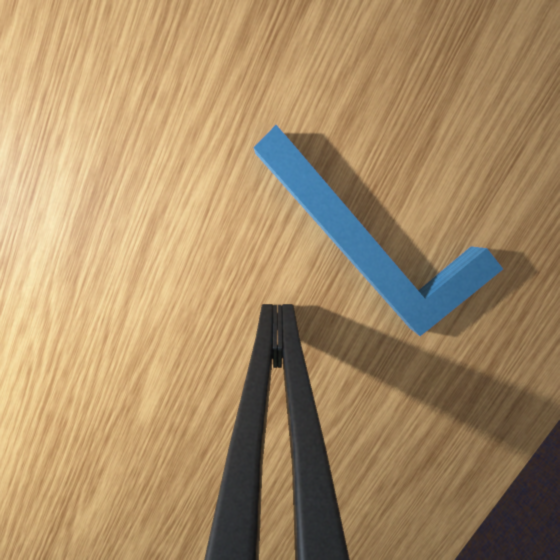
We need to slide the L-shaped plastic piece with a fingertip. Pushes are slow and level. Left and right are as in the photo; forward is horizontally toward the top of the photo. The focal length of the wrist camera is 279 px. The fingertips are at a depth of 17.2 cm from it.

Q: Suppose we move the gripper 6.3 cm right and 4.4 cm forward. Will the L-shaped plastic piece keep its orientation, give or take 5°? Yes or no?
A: Yes

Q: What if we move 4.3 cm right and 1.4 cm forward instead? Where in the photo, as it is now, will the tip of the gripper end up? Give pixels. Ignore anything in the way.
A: [349, 291]
